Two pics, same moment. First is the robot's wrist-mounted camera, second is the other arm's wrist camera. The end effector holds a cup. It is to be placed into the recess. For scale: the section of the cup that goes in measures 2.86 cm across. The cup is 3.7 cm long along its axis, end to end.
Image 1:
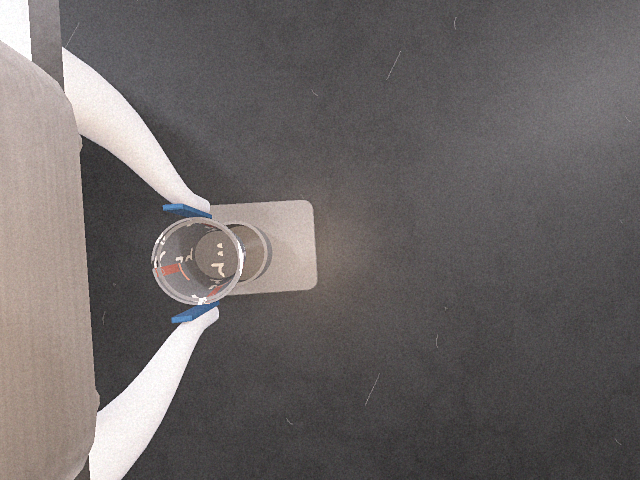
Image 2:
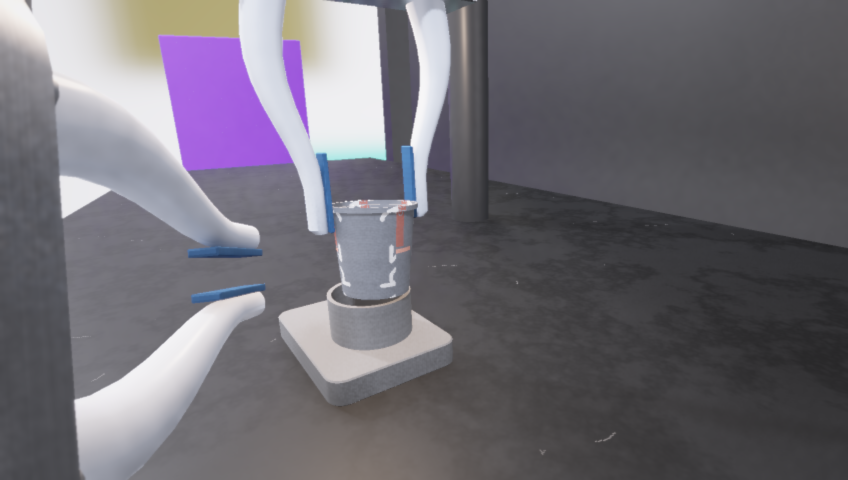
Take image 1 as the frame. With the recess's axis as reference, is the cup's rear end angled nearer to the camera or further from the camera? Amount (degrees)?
Nearer, 4.3°
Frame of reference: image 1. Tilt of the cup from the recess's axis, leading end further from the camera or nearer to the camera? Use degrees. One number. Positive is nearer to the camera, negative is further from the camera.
-4.3
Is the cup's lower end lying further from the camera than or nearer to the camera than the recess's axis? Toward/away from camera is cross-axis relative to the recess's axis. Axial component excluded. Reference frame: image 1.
Further
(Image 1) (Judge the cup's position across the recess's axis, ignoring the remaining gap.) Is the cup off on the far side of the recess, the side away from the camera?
Yes
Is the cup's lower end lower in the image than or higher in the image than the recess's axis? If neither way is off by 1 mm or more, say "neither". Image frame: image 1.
neither
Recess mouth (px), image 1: (234, 253)
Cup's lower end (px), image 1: (220, 254)
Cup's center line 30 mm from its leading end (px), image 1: (203, 259)
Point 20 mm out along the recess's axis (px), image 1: (223, 253)
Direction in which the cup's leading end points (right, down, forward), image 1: [-0.10, -0.03, 0.99]
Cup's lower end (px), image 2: (376, 289)
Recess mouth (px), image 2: (369, 290)
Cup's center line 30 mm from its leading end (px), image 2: (373, 221)
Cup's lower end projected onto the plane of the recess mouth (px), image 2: (376, 295)
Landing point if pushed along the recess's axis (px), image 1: (221, 254)
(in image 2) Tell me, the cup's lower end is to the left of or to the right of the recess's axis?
Right
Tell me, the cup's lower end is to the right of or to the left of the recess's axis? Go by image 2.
Right
